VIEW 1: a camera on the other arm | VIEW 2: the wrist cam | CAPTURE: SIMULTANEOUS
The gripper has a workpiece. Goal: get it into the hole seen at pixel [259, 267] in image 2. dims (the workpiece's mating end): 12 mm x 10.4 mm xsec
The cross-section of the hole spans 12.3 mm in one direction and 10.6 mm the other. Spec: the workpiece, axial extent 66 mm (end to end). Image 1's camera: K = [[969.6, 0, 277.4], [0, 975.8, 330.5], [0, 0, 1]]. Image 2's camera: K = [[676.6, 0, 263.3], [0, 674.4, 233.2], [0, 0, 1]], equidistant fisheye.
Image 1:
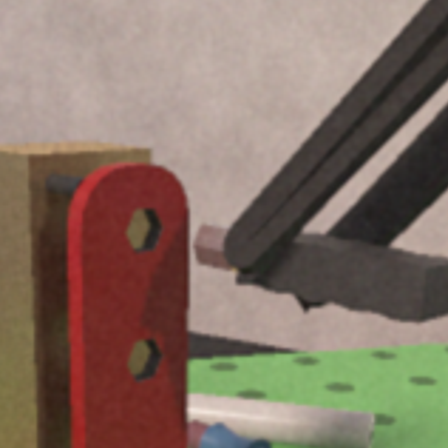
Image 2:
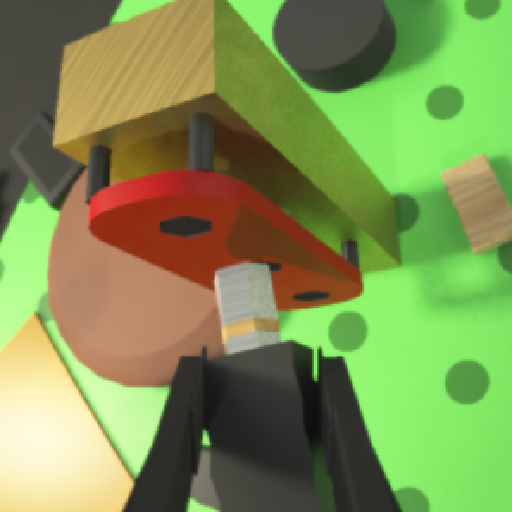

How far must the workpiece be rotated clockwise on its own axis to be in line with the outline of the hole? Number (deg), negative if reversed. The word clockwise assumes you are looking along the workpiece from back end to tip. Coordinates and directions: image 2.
-5

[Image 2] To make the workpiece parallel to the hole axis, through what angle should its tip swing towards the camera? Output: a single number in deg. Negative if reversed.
1

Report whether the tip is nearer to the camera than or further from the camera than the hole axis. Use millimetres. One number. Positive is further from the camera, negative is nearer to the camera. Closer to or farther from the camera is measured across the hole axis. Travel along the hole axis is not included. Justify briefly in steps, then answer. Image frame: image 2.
Image 2: tip at (240, 271), hole at (259, 267)
Image 1: tip at (205, 243), hole at (145, 360)
Let g be the gap along the axis, d the offset away from image 2's camera, and s the offset to the right in image 2
s ≈ -4.2 mm
In image 2 it looks 0.6 mm out along the axis: 0.95 g + 0.3 d = 0.6
In image 1 it looks -33.2 mm across the axis (down is positive): 1.0 d + 0.04 s = -33.2
Solving: g = 11.1 mm, d = -33.0 mm
Answer: -33.0

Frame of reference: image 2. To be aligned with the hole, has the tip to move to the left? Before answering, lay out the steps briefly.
Tip at (240, 271), hole at (259, 267)
Gap along the axis ≈ 10.9 mm
Pushed straight in, it lands at (239, 221)
Its miss has a component of 18.3 px to the left
Scale that way ≈ 4.36 px/mm
Offset = 18.3 / 4.36 = 4.2 mm
Answer: no

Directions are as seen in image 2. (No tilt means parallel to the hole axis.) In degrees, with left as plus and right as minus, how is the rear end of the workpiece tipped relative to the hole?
-7°

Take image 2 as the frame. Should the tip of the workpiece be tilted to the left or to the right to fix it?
The tip should be tilted to the right.
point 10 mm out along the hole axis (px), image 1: (171, 368)
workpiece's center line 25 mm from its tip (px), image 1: (286, 259)
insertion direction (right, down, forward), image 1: [-0.76, -0.20, 0.62]
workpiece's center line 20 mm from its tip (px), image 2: (256, 368)
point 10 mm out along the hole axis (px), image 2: (261, 306)
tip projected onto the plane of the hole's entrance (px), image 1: (176, 237)
